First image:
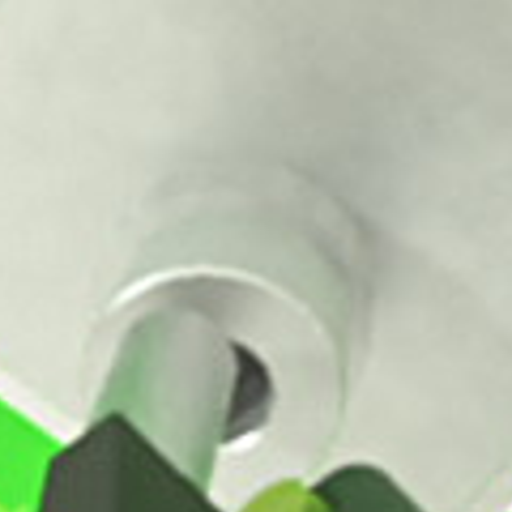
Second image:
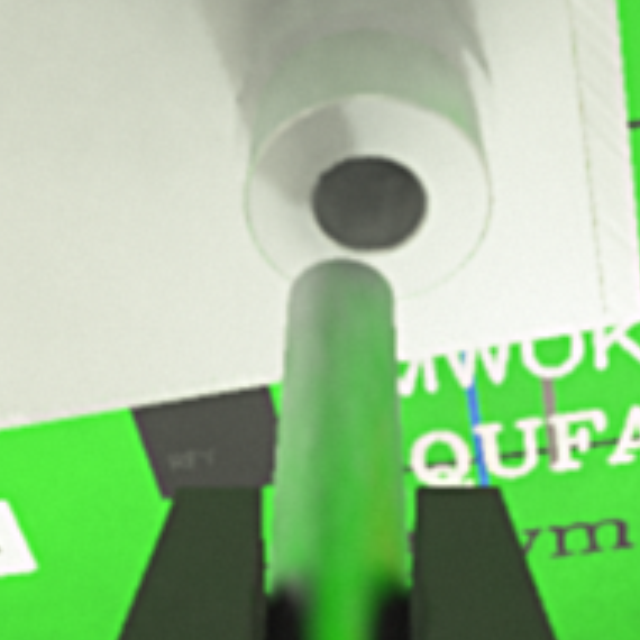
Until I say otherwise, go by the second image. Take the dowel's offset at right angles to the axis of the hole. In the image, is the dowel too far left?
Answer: Yes

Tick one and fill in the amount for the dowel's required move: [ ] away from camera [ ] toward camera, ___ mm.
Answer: Toward camera, 5.9 mm
